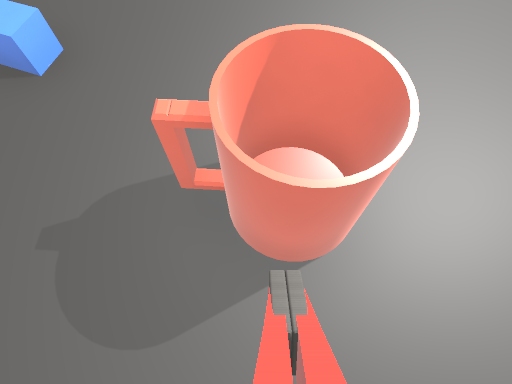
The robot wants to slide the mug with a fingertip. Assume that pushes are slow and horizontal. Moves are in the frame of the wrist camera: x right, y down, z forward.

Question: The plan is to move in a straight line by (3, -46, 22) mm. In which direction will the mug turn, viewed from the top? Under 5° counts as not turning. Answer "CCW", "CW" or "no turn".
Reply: no turn

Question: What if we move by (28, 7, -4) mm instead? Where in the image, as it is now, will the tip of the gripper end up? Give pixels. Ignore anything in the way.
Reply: (359, 311)

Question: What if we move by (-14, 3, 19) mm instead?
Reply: (249, 284)

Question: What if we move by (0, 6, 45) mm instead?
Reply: (277, 275)
